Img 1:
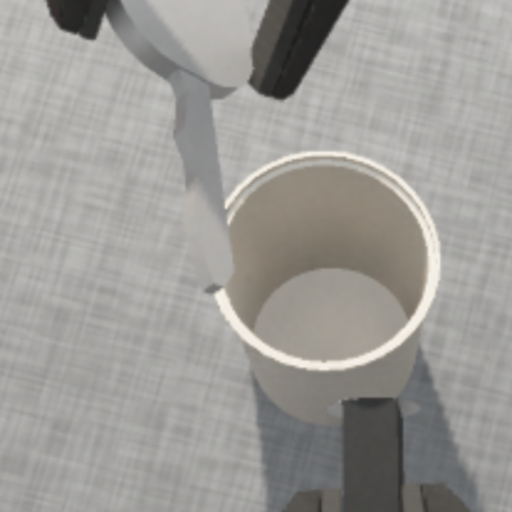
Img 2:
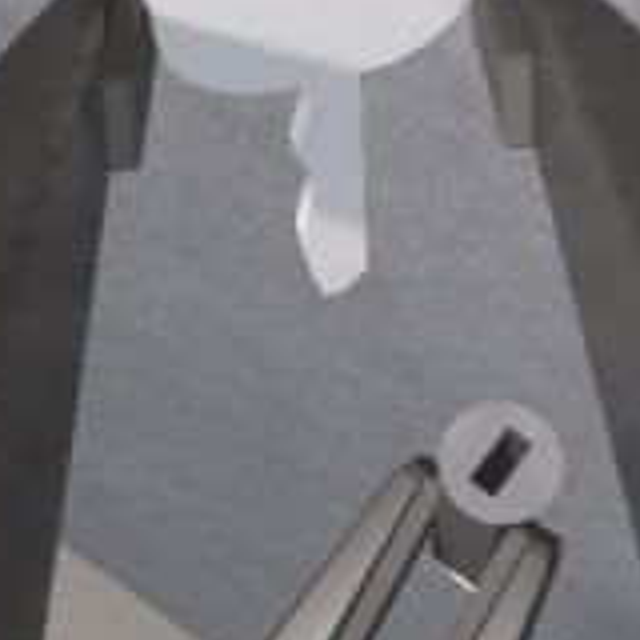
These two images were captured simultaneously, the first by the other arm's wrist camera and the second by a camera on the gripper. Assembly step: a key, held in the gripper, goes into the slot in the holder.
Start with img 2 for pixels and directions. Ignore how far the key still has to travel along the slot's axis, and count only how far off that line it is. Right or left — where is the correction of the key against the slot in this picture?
Right
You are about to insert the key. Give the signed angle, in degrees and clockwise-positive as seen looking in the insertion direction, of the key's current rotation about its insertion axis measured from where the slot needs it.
+36°
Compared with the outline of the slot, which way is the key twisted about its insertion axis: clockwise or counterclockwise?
It's twisted clockwise.
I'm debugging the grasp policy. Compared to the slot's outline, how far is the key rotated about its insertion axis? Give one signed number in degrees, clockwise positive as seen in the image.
36°
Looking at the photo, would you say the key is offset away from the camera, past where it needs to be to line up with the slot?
Yes
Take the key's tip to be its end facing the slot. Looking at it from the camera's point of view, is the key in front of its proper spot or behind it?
behind
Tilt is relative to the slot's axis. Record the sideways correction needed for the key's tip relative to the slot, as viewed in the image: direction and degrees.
Left, 2°
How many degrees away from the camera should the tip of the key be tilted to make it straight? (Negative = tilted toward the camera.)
13°
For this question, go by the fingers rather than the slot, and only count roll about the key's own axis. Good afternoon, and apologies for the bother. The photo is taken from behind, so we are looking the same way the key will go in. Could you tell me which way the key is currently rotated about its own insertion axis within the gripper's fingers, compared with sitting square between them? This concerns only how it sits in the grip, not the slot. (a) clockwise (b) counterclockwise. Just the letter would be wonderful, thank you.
b
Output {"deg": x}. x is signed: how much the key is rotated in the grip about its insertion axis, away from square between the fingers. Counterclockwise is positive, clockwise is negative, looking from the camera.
{"deg": 13}
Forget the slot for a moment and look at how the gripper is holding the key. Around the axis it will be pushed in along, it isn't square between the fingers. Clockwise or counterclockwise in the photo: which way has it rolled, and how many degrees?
counterclockwise, 13 degrees
